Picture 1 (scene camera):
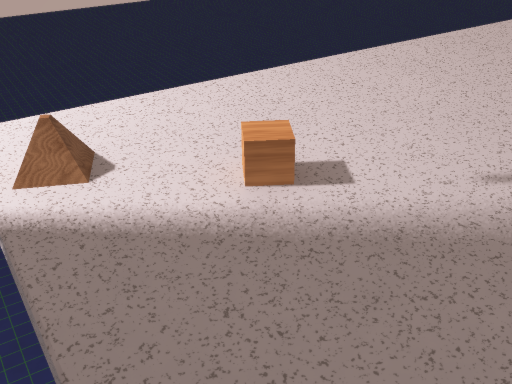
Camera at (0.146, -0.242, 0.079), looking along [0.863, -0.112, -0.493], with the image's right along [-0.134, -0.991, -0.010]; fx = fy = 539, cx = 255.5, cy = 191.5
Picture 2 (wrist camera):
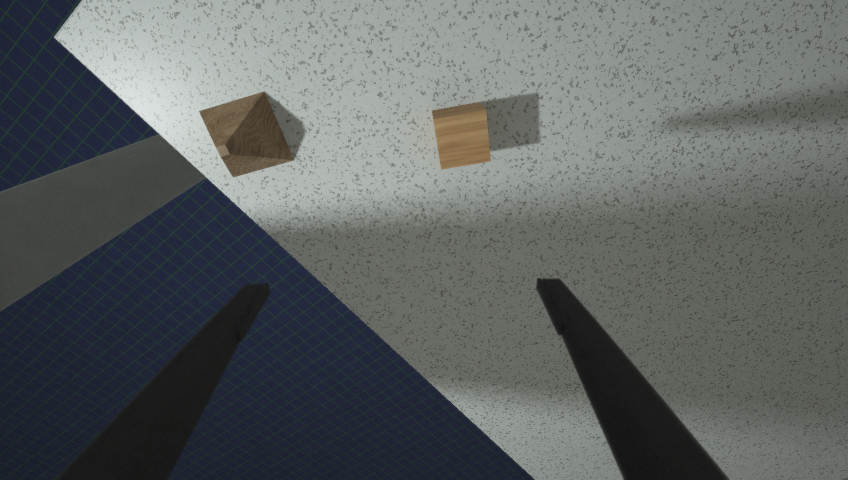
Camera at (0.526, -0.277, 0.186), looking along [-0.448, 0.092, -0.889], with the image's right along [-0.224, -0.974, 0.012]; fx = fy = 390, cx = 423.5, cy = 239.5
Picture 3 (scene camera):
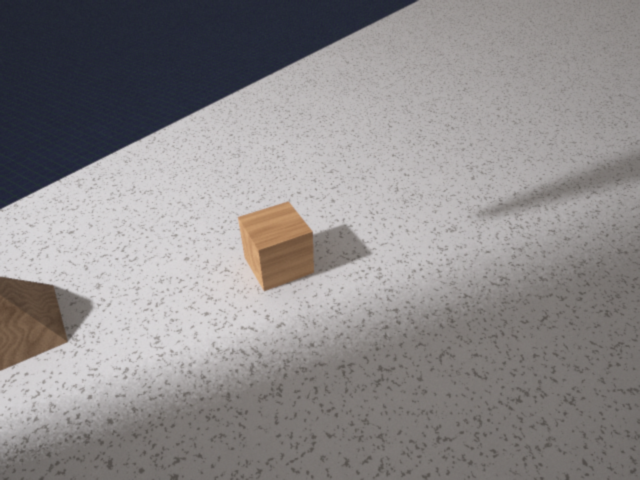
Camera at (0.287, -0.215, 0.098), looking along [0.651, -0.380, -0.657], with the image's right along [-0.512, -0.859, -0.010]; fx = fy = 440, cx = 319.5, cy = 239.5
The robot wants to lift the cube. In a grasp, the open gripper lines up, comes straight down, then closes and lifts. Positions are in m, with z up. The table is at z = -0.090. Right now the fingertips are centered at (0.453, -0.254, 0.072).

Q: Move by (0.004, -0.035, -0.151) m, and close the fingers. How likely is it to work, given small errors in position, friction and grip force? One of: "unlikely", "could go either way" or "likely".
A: likely

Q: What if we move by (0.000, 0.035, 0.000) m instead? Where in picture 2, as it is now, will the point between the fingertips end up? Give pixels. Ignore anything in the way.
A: (307, 304)

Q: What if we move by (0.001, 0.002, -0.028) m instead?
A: (399, 246)

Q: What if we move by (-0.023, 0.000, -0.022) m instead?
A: (418, 300)

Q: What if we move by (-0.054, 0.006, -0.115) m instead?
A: (420, 256)
